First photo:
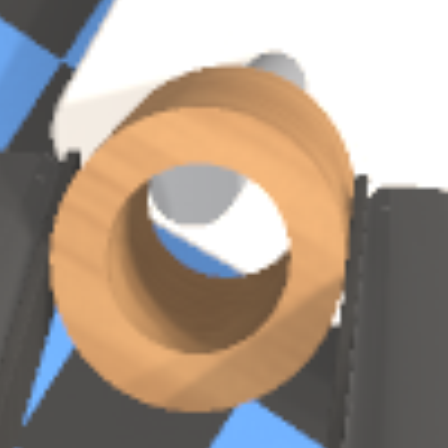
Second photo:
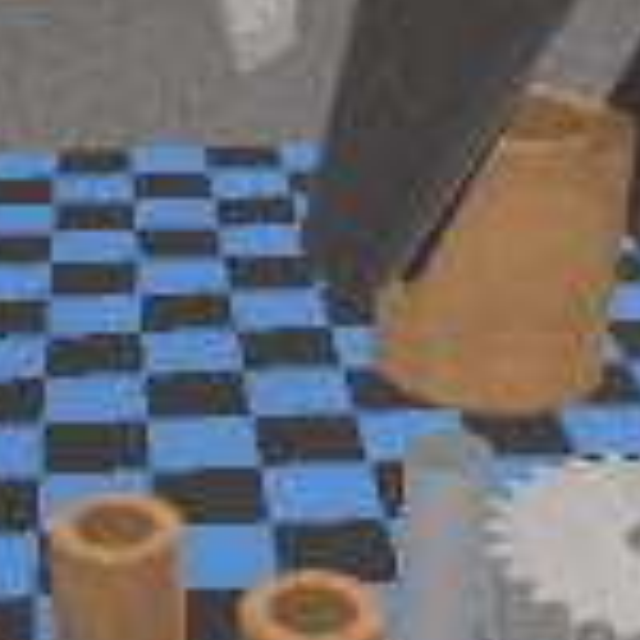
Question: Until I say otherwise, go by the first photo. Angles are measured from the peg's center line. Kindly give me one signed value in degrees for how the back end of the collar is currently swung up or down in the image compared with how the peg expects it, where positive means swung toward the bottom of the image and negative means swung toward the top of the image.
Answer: +2°

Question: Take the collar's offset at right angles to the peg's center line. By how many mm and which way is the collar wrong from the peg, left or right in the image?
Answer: 3.2 mm right
